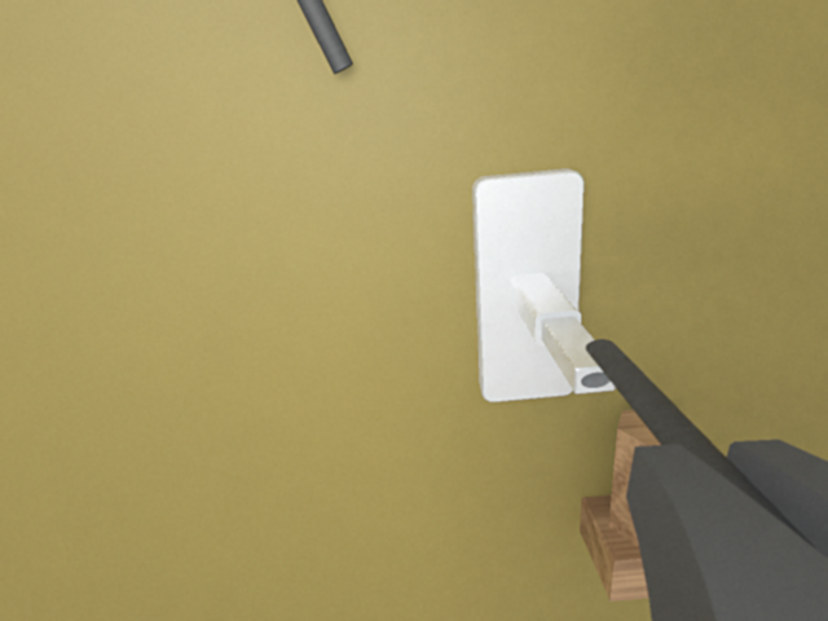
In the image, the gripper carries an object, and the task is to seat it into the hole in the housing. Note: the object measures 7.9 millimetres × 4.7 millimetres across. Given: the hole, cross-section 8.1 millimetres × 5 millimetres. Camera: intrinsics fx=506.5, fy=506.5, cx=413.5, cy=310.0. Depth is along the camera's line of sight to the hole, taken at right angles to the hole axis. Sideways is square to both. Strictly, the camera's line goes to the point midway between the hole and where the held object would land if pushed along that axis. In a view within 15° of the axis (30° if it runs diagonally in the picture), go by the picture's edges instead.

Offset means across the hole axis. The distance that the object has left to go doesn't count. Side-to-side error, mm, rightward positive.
6 mm
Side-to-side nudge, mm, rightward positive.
-6 mm
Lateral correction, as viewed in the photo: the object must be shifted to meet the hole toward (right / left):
Left
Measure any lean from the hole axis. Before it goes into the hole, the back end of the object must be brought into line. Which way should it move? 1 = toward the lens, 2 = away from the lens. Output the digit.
2
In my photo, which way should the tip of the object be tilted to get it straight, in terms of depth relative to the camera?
Toward the camera
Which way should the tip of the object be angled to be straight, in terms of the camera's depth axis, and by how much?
Toward the camera, 6°
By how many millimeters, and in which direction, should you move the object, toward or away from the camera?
9 mm away from the camera
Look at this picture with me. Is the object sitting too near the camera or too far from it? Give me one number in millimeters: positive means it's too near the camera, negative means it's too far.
+9 mm
